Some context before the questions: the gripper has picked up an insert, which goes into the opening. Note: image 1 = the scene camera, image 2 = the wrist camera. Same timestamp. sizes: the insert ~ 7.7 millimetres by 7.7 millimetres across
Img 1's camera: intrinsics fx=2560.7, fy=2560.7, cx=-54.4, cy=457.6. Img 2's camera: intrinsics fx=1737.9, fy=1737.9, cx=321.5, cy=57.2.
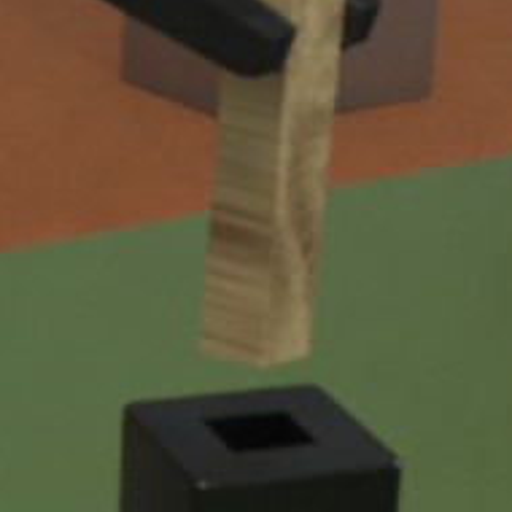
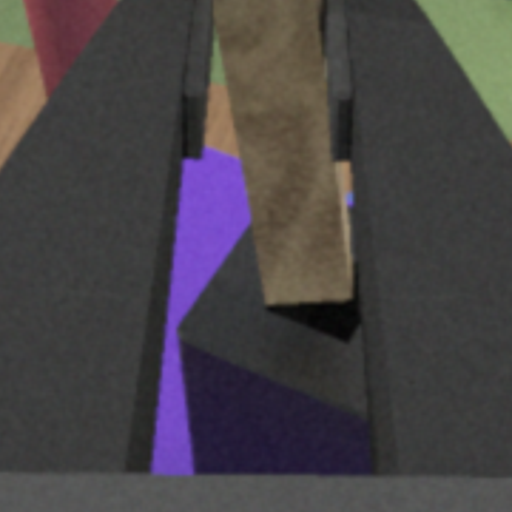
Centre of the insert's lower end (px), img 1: (253, 352)
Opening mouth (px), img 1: (259, 430)
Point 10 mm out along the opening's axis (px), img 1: (264, 335)
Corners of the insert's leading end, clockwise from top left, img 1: (198, 349), (248, 335), (308, 354), (258, 368)
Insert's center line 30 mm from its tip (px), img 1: (281, 48)
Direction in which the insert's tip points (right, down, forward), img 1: [-0.05, 0.94, 0.34]
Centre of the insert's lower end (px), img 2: (308, 267)
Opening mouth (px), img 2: (327, 291)
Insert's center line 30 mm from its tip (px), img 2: (273, 33)
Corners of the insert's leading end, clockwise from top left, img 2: (266, 236), (349, 231), (351, 298), (265, 304)
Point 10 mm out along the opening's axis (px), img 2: (326, 223)
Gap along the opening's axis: 0.71 cm
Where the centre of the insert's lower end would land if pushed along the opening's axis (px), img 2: (309, 314)
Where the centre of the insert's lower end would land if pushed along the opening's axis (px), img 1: (249, 419)
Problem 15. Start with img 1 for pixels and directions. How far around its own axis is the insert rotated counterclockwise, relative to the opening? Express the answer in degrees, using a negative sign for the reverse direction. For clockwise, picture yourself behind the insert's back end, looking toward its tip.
28
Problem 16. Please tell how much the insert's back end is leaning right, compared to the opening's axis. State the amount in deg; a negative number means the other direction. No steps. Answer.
2
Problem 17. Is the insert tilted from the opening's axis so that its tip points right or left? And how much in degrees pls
Left, 2°
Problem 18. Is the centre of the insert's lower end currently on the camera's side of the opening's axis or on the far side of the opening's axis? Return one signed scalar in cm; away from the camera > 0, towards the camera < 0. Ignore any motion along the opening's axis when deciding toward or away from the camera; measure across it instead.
0.30
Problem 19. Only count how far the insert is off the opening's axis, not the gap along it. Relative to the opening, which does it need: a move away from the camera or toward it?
toward
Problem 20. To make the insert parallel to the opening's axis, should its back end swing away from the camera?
No
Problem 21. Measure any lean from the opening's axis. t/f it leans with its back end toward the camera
false
